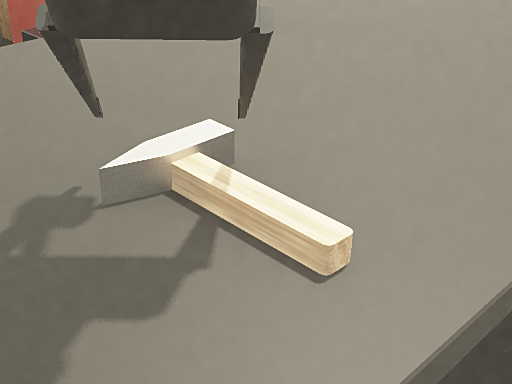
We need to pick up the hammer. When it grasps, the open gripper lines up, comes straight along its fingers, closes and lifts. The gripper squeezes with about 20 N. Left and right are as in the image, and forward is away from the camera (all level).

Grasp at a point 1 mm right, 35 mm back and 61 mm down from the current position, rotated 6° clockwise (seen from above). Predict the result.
A finger hits the hammer on the way in.
